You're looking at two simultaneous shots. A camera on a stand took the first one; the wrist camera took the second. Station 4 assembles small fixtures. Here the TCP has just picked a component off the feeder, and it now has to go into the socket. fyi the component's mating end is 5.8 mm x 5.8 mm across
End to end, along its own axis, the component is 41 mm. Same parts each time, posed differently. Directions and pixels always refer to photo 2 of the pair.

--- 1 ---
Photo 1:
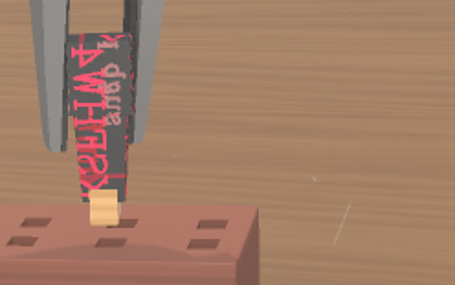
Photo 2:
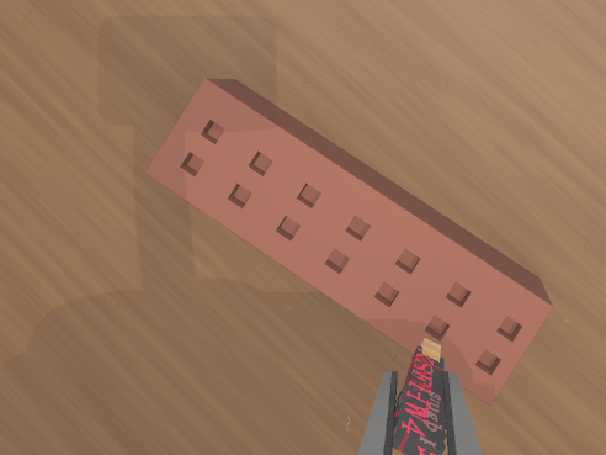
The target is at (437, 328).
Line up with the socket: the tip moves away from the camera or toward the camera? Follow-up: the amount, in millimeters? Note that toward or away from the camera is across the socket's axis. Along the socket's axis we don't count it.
Toward, 3.8 mm

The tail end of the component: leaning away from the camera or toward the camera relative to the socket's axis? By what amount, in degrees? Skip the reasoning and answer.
Away, 7.7°
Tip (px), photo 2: (429, 348)

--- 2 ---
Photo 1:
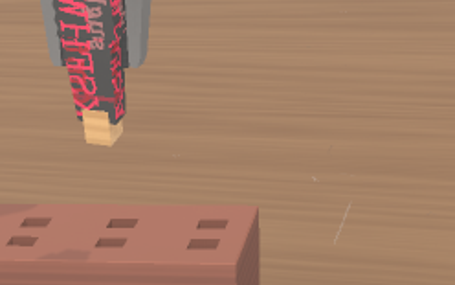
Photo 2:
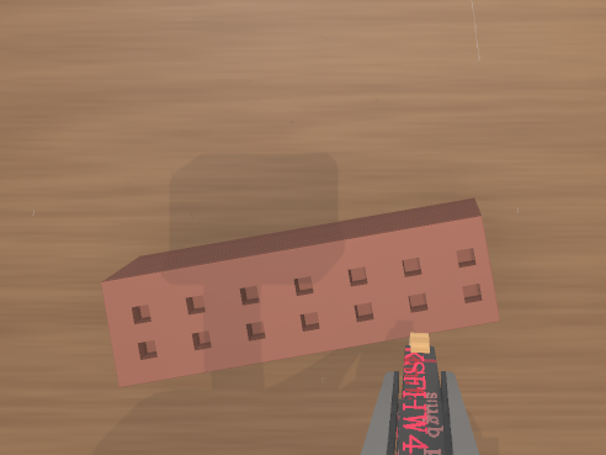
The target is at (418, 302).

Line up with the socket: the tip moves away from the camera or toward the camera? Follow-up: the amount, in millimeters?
Toward, 1.7 mm

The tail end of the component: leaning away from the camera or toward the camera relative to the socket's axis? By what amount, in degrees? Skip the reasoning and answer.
Away, 15.3°
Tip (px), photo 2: (418, 340)

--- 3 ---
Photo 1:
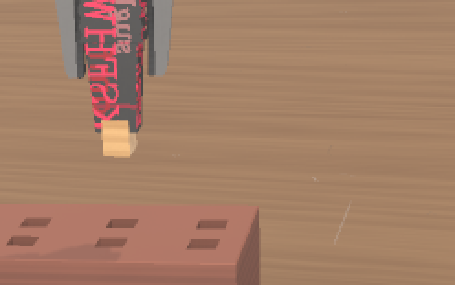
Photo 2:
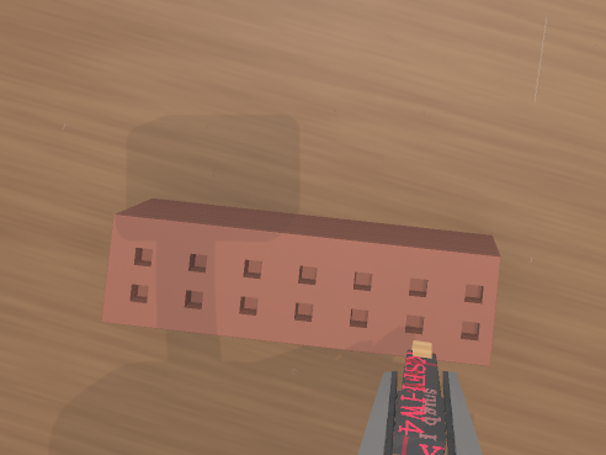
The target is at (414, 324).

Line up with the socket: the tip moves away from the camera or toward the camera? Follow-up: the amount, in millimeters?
Away, 1.0 mm

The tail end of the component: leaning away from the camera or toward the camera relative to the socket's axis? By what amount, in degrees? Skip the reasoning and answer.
Away, 5.8°
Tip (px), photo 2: (421, 349)

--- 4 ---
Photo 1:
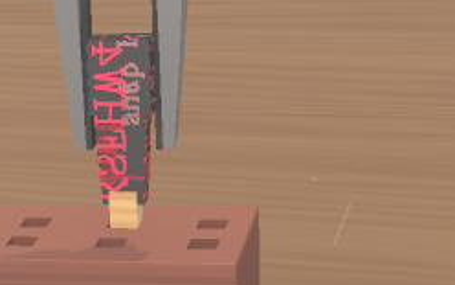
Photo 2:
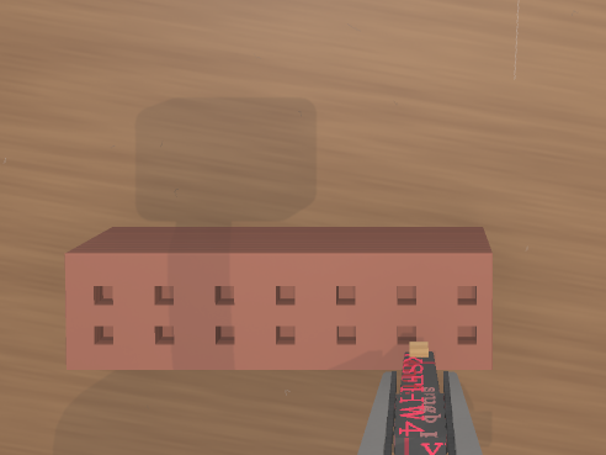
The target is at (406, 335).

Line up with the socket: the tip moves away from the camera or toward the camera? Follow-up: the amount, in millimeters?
Toward, 2.0 mm

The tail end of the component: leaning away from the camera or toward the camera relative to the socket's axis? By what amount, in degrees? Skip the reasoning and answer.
Away, 2.8°
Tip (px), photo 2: (418, 350)

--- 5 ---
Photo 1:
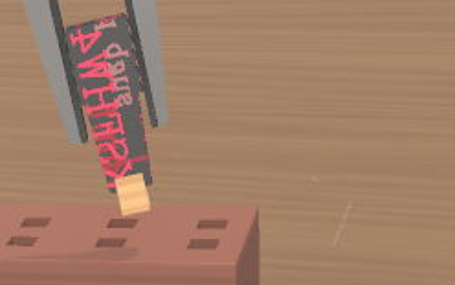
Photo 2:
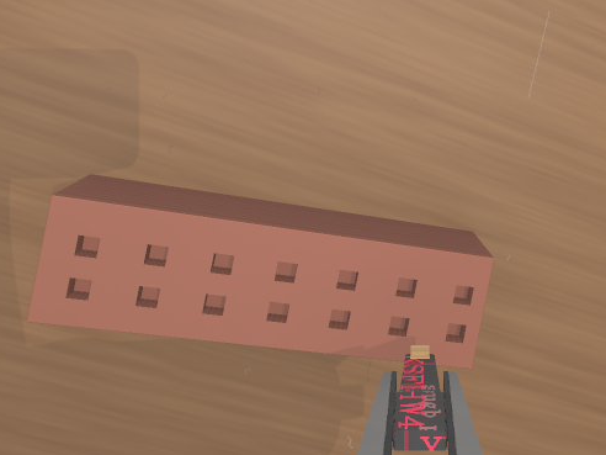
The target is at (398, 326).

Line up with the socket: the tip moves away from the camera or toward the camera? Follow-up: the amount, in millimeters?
Toward, 6.2 mm

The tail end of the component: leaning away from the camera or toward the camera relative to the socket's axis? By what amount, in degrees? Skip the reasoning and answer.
Toward, 4.5°
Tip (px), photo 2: (420, 353)

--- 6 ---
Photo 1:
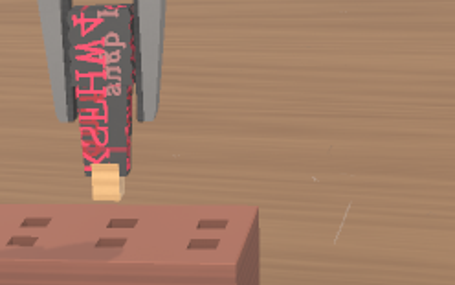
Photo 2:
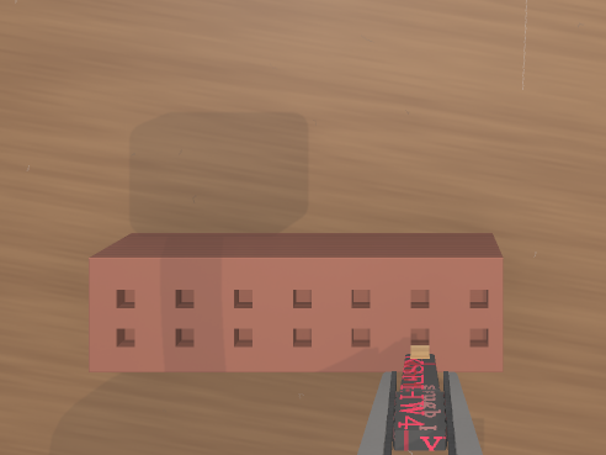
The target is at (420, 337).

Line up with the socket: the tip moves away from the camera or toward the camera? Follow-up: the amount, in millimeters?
0.0 mm

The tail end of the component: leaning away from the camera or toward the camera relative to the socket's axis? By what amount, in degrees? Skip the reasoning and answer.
0.0°
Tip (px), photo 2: (420, 353)
